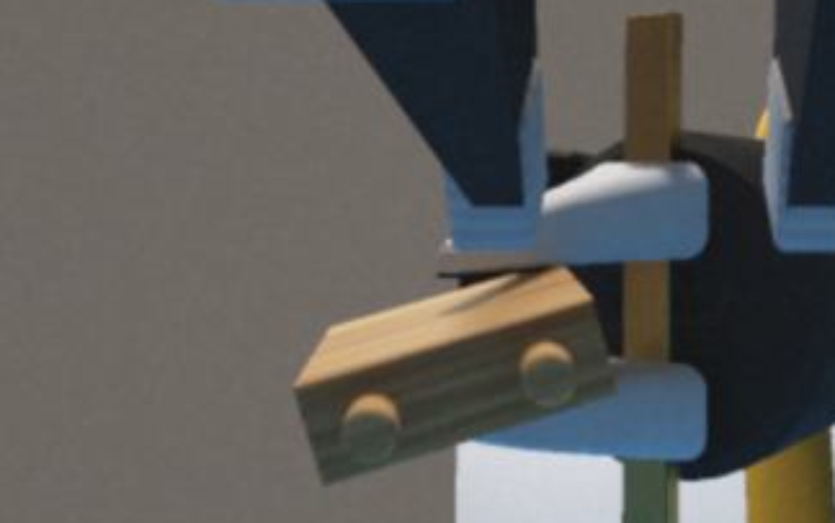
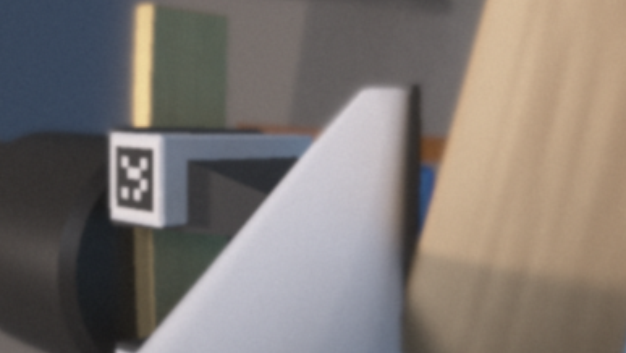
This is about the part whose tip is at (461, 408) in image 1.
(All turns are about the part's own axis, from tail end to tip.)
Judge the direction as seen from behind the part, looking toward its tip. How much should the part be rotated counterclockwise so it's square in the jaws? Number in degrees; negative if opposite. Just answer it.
16
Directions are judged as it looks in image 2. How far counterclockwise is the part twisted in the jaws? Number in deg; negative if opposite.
-16
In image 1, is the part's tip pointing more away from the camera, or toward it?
toward
